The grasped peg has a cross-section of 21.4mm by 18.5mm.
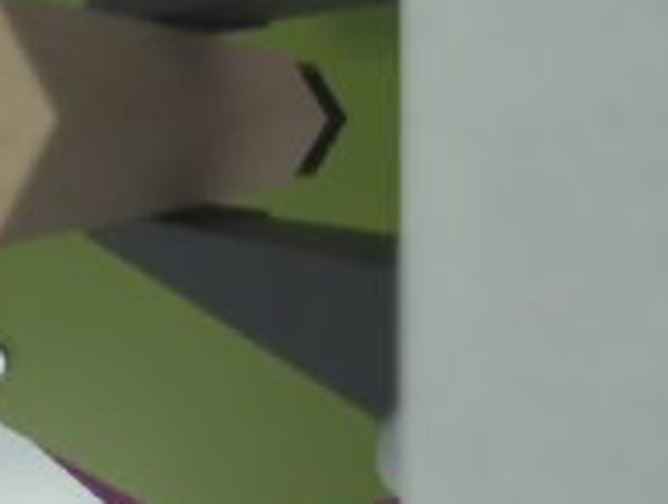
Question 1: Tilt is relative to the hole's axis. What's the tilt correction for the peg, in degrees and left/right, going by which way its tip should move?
7° left

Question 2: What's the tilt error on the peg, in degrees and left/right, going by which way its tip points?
7° right
